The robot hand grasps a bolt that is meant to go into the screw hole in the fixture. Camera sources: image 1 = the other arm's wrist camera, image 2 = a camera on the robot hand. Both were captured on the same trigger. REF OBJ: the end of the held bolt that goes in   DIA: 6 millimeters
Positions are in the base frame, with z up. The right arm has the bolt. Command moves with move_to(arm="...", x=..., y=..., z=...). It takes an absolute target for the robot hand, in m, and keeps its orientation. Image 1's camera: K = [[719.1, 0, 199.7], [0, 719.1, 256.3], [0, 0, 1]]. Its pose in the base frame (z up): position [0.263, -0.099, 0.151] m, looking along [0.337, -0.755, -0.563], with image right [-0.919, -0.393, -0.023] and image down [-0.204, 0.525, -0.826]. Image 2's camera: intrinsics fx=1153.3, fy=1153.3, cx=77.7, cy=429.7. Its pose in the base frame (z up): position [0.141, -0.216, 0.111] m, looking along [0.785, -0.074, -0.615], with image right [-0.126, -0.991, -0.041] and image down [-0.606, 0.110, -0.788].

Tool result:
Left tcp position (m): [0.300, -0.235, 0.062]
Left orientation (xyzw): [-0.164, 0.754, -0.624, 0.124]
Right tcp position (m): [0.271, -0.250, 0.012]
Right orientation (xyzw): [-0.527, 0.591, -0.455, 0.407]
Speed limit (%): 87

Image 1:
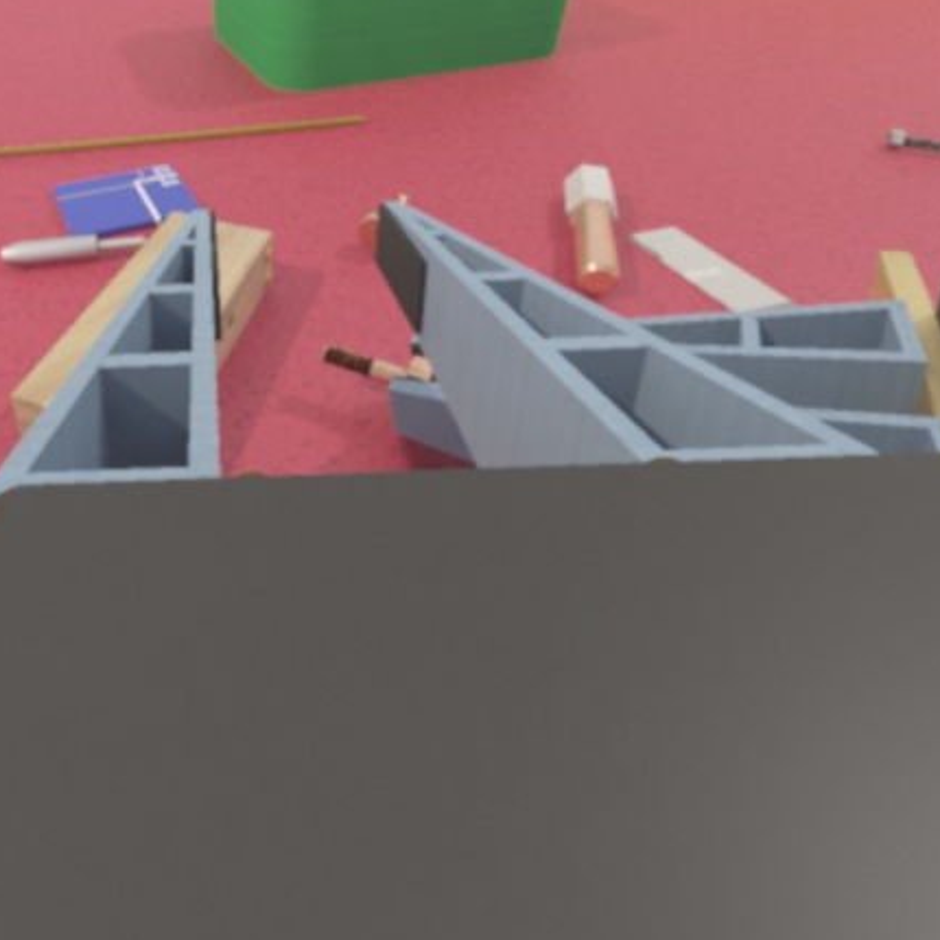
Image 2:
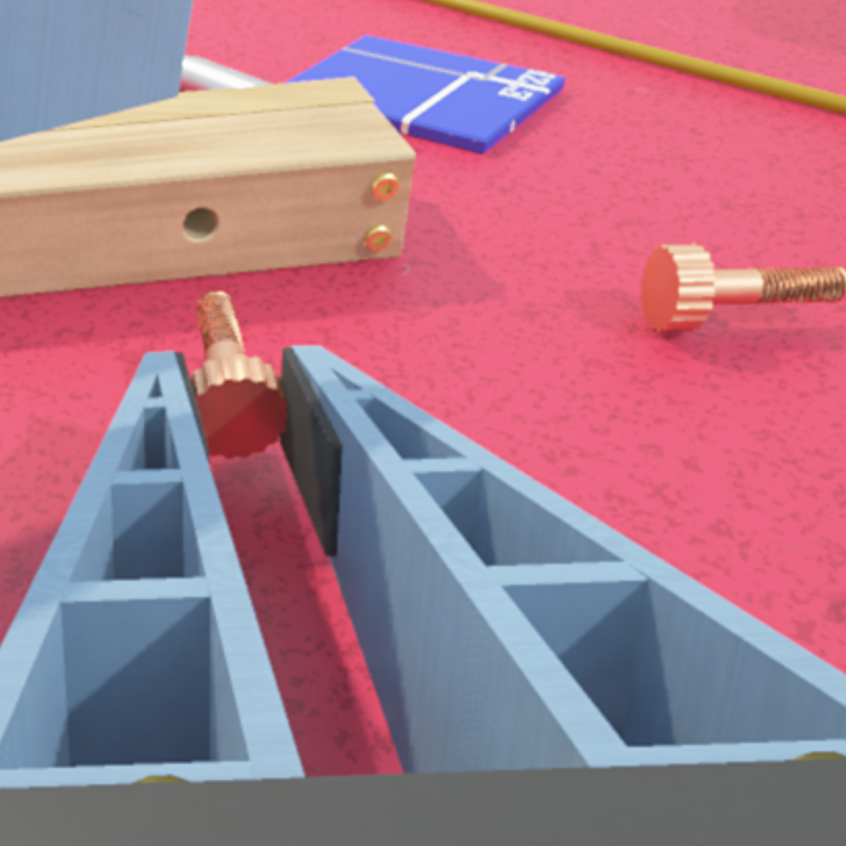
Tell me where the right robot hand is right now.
[0.271, -0.250, 0.012]

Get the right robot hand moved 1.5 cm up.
move_to(arm="right", x=0.271, y=-0.250, z=0.027)

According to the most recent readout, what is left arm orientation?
[-0.164, 0.754, -0.624, 0.124]

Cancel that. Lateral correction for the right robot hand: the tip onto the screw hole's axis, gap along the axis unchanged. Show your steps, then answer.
Now at [0.271, -0.250, 0.012]
Move by [0.000, -0.004, -0.002]
x: 0.271 + 0.000 = 0.271
y: -0.250 - 0.004 = -0.254
z: 0.012 - 0.002 = 0.010
Answer: move_to(arm="right", x=0.271, y=-0.254, z=0.010)
